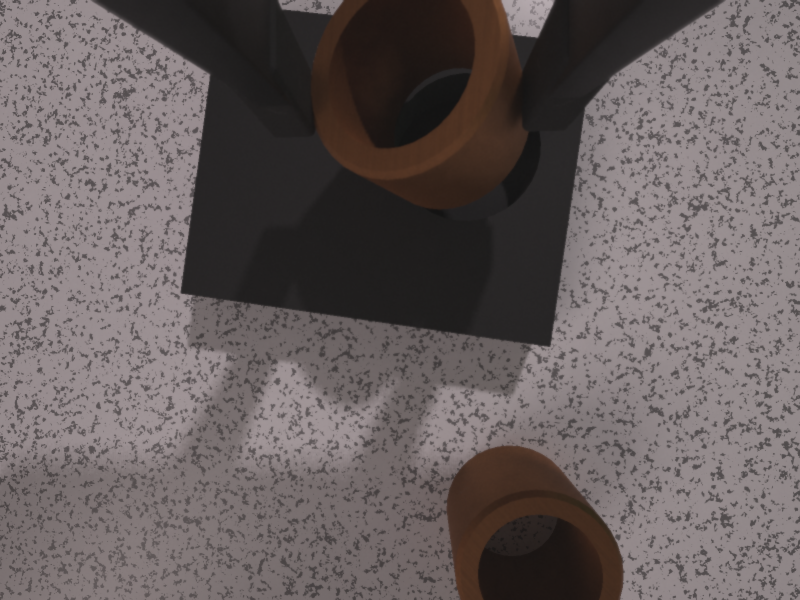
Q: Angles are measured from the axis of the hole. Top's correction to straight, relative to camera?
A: 6° away from the camera.
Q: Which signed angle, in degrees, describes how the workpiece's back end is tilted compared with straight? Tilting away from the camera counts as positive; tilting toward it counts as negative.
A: -6°
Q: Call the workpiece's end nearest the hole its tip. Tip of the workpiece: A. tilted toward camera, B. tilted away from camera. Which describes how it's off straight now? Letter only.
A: B
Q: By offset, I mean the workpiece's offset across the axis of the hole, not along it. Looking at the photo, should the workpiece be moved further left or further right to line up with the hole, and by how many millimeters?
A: Further right, 6 mm
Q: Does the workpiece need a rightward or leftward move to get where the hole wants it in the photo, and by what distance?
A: Rightward, 6 mm
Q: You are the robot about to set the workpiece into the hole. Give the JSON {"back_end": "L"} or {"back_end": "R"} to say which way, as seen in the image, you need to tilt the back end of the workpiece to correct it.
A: {"back_end": "R"}
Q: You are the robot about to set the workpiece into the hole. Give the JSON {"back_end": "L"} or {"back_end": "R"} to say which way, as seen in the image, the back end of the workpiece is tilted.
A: {"back_end": "L"}
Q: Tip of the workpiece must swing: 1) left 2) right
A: 1
